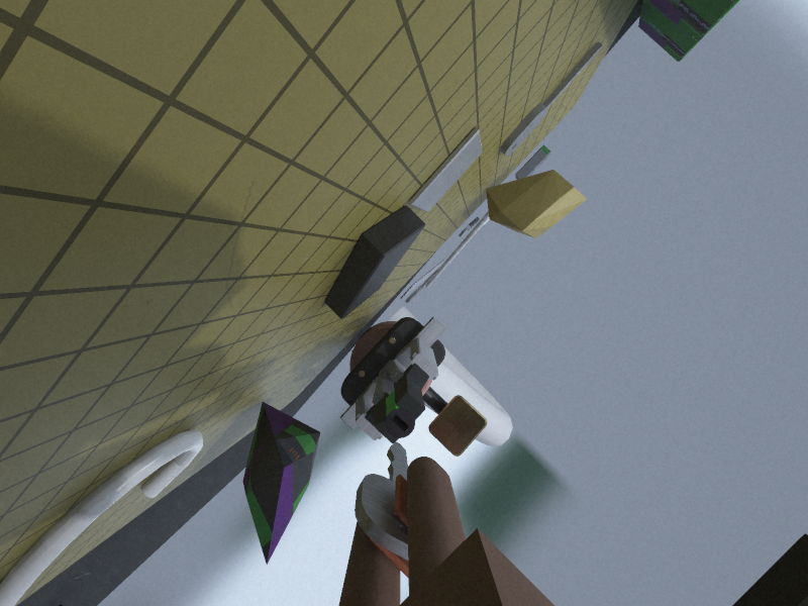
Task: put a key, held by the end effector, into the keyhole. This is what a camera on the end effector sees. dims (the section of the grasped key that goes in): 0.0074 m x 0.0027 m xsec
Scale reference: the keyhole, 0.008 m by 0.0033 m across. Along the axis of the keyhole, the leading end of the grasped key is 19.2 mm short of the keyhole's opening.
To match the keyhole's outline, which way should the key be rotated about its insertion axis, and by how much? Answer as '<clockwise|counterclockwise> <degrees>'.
clockwise 12

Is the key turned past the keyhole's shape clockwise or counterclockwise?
counterclockwise

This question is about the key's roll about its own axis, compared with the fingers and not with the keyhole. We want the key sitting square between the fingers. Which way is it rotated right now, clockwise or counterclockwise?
Right now it's rotated counterclockwise, by 14°.

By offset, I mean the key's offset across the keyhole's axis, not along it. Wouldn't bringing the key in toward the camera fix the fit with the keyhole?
Yes

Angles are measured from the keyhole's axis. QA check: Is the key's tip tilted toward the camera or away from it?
The tip is tilted 5° toward the camera.

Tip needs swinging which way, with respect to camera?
Away from the camera.
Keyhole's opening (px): (400,423)
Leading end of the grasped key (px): (395,445)
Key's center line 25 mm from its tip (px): (398,477)
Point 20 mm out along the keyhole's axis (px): (402,437)
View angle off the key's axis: 24 degrees
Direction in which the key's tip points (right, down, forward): [-0.05, -0.10, 0.99]
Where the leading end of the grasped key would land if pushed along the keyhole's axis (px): (394,430)
